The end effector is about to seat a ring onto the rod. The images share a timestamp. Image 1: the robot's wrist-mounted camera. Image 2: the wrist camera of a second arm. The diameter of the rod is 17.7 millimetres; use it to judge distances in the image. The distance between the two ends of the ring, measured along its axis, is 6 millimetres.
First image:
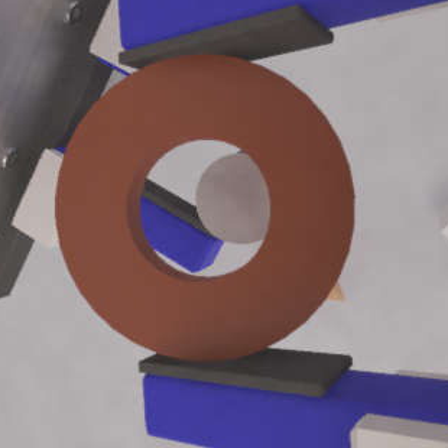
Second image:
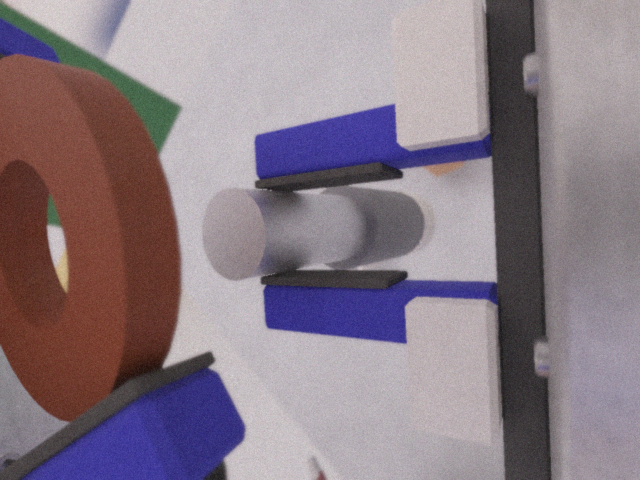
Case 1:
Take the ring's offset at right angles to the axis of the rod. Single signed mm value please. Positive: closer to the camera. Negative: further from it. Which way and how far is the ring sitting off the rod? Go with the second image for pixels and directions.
1.4

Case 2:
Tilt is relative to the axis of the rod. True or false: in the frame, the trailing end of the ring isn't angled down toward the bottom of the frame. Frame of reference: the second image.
False

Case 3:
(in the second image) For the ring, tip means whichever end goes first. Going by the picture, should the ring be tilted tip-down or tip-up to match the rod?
tip-down

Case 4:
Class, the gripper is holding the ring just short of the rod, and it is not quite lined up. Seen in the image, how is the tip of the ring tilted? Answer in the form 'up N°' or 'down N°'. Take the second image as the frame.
up 4°

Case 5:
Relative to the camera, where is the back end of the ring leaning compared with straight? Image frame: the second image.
Toward the camera
